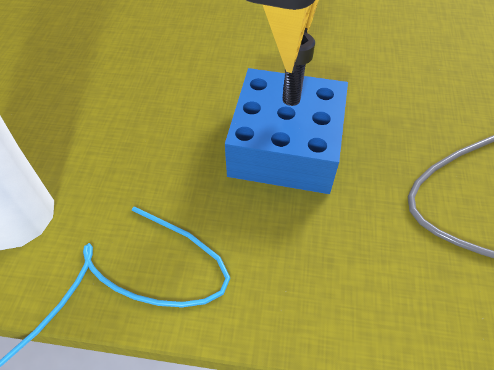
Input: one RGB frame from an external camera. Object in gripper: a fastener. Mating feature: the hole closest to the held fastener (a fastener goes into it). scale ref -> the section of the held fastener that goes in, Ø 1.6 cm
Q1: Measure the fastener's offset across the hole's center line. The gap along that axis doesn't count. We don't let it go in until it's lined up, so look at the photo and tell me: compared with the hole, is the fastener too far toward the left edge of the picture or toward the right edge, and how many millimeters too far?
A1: Toward the right edge, 3.0 mm
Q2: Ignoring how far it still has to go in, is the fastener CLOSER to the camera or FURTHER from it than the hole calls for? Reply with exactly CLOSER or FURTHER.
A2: CLOSER
